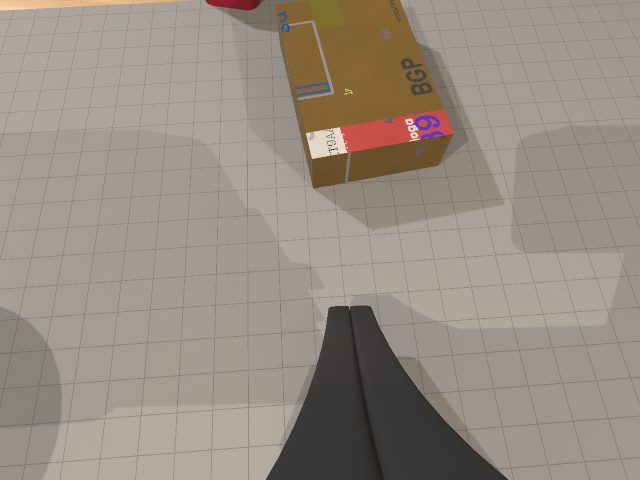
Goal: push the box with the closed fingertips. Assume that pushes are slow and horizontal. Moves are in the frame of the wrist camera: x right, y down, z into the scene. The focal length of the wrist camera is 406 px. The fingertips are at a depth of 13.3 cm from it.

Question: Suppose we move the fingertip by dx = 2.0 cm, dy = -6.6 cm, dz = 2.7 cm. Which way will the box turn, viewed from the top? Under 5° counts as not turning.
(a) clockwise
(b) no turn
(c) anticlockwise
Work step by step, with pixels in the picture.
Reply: The push goes from [349, 311] to [395, 132].
In the picture, it goes mostly up.
The center of mass is at [355, 83]. Projected to the push's height, it's at [356, 78].
The push's line passes right of the center of mass.
Pushing up, right of the center of mass, turns it counterclockwise.
Answer: c

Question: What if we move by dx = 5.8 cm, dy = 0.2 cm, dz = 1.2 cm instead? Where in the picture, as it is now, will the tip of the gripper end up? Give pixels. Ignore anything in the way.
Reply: [507, 310]
